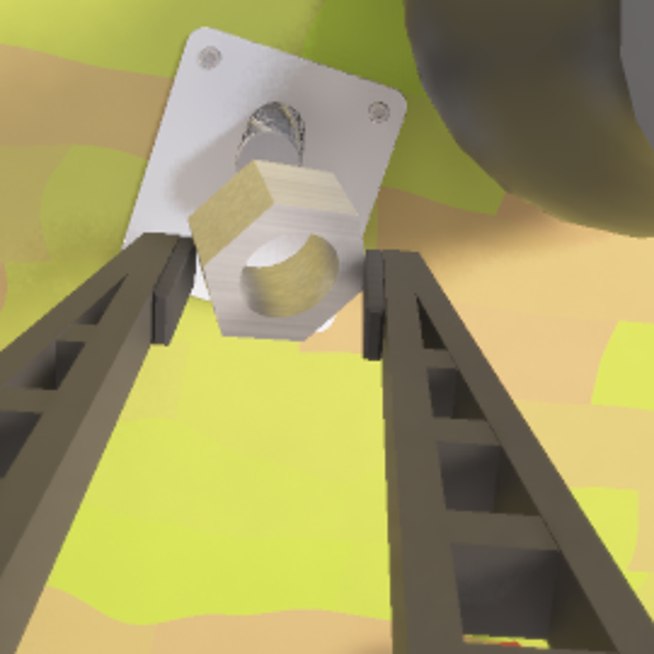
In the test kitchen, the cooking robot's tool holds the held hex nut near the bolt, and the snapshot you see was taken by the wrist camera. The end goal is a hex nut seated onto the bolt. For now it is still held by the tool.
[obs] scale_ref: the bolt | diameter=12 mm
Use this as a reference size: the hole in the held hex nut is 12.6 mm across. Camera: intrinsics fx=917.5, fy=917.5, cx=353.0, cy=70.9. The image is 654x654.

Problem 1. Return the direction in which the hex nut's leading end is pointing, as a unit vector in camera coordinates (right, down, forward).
[-0.34, -0.43, 0.84]
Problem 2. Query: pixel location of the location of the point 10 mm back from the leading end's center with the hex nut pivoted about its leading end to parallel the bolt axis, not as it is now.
(263, 253)
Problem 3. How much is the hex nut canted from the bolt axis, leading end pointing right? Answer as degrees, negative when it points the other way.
-18
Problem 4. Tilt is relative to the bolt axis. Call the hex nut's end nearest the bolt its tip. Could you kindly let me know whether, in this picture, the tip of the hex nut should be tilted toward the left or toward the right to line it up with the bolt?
The tip should be tilted toward the right.
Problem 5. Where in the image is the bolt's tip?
(268, 163)
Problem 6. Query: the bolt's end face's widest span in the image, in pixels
66
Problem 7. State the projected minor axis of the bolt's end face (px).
64
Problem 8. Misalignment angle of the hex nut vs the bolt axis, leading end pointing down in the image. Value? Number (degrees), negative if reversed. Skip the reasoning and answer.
-18
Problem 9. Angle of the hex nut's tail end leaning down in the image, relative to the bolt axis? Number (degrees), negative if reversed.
+18
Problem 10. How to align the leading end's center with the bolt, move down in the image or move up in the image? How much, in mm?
1.8 mm down
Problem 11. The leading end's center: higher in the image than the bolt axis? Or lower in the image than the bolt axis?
Higher
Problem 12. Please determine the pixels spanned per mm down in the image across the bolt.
5.6
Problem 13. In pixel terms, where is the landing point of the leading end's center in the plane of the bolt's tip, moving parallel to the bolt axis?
(280, 153)
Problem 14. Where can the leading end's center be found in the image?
(268, 227)
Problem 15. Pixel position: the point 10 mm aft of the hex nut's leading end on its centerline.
(289, 275)
